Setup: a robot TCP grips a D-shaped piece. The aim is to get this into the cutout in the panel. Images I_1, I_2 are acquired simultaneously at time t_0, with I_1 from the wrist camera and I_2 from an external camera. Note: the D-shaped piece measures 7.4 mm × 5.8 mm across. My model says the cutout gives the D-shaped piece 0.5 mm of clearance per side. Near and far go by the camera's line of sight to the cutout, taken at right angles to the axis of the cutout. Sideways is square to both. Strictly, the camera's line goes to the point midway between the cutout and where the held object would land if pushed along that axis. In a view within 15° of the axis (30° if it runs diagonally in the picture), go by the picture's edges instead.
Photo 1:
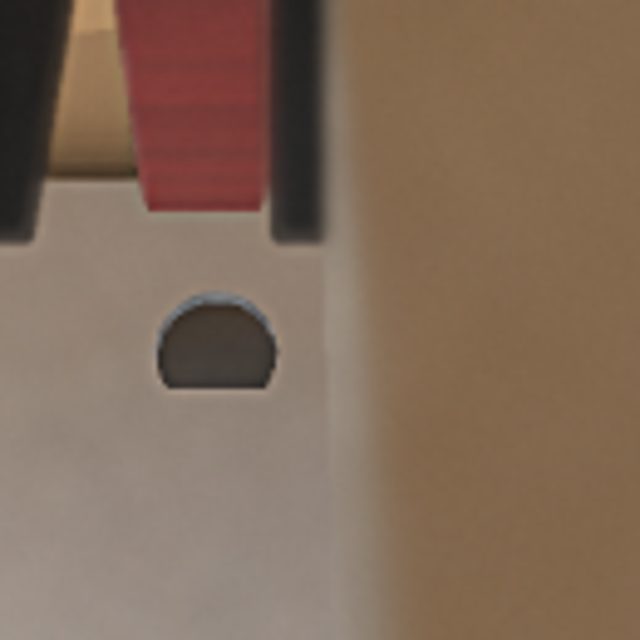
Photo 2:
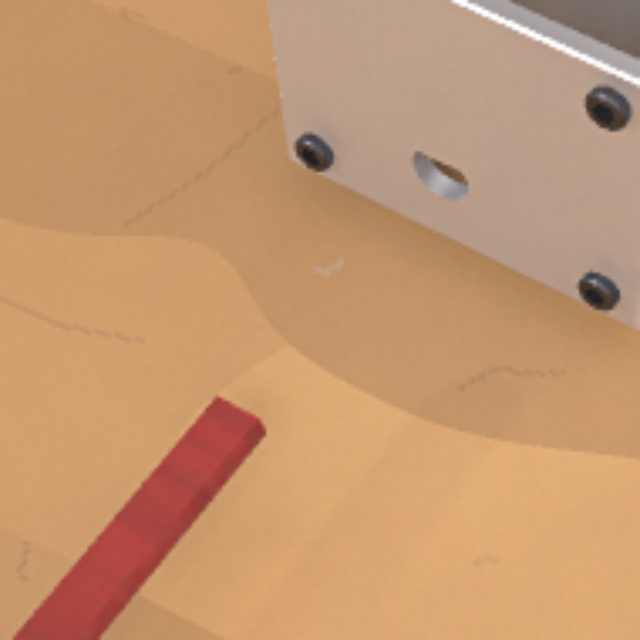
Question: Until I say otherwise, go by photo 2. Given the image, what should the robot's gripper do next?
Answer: It's lined up and straight, so slide it straight in.
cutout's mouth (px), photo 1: [216, 351]
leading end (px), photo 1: [204, 175]
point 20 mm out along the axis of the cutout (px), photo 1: [211, 281]
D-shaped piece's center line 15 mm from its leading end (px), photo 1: [198, 94]
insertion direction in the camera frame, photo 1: [0.00, 0.42, 0.91]
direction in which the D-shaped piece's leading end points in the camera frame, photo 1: [0.00, 0.42, 0.91]
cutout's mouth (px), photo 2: [440, 175]
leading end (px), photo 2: [240, 416]
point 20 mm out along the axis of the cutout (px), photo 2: [351, 281]
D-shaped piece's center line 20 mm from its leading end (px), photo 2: [136, 541]
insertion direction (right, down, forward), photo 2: [0.52, -0.72, 0.46]
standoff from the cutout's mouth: 43 mm
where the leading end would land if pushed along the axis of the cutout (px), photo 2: [440, 175]
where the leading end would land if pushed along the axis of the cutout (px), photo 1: [216, 349]
